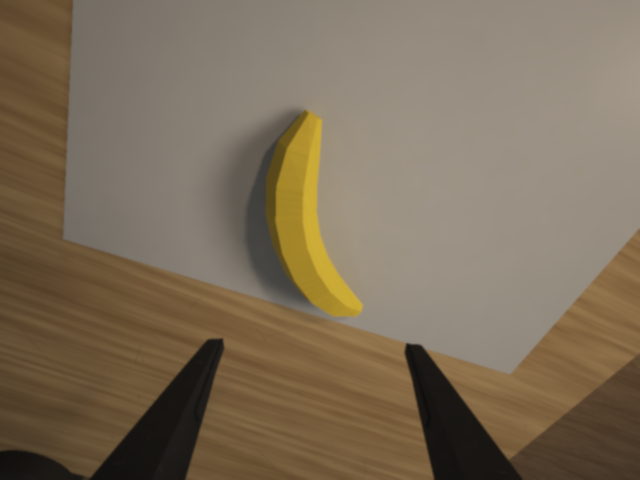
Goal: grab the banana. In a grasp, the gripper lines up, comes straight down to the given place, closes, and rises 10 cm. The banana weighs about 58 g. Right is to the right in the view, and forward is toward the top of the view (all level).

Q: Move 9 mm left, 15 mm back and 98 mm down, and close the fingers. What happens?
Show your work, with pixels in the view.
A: Open fingertips: [252, 246] and [353, 249]
Their height above the table: 10 mm
Way in: clear.
The fingers overlap it by 16 mm from their tips.
Width at the pads: 32 mm
Once gripped, the pads press on it about 20° from head-on.
Weight: about 58 g
Center of mass: [306, 237], 9 mm horizontally from the middle of where it's gripped
The pads can hold that.
Answer: It's held firmly, and lifts cleanly.

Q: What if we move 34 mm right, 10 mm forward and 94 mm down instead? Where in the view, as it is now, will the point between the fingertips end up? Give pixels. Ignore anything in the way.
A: [376, 213]
